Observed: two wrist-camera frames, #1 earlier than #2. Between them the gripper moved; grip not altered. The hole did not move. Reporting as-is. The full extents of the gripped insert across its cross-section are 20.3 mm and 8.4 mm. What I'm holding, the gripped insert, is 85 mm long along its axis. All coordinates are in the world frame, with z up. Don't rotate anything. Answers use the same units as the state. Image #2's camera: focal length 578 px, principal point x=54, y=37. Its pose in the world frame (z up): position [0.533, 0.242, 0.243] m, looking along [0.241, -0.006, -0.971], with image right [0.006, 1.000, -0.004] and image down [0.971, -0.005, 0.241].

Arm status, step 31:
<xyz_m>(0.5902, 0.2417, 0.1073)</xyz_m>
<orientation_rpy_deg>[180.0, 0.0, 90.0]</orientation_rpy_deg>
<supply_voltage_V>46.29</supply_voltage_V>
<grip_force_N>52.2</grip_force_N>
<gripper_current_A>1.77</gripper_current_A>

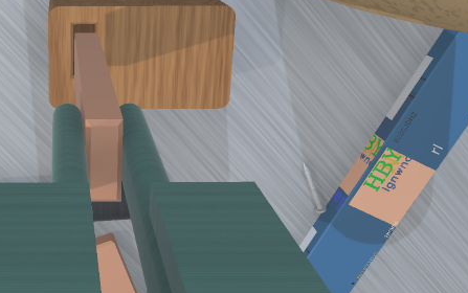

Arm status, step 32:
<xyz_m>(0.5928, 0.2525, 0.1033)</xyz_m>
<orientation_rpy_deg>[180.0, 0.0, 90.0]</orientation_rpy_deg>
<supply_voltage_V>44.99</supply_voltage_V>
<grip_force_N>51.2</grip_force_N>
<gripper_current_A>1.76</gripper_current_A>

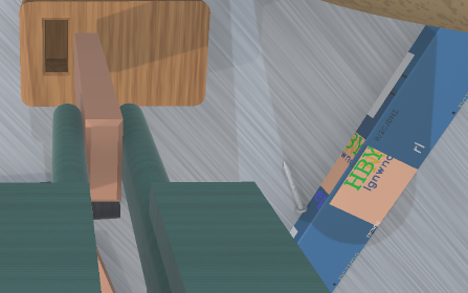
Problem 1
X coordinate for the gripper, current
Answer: 0.5928 m
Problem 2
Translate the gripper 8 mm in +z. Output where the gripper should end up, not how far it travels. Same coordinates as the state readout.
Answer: (0.5928, 0.2525, 0.1113)
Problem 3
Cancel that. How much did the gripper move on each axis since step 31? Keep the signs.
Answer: (0.0026, 0.0108, -0.0040)
